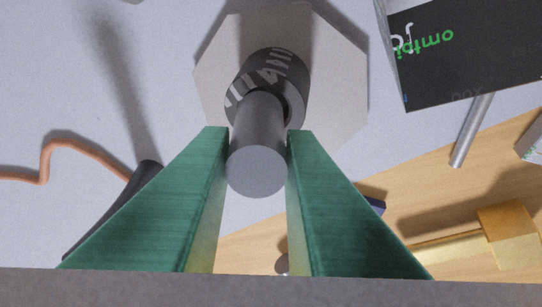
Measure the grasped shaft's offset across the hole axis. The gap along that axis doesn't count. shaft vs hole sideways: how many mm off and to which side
1.1 mm, left
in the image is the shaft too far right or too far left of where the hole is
too far left
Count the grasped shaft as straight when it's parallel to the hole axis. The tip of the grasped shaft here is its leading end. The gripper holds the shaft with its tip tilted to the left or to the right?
The tip is tilted to the left.
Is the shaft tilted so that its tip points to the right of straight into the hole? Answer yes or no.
no
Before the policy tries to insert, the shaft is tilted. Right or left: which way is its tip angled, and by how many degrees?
Left, 7 degrees
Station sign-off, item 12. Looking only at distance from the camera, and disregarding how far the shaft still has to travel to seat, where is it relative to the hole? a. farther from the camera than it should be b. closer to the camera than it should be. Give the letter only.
b
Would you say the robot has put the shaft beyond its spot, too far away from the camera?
No
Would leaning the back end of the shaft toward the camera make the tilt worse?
Yes
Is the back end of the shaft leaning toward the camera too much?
Yes
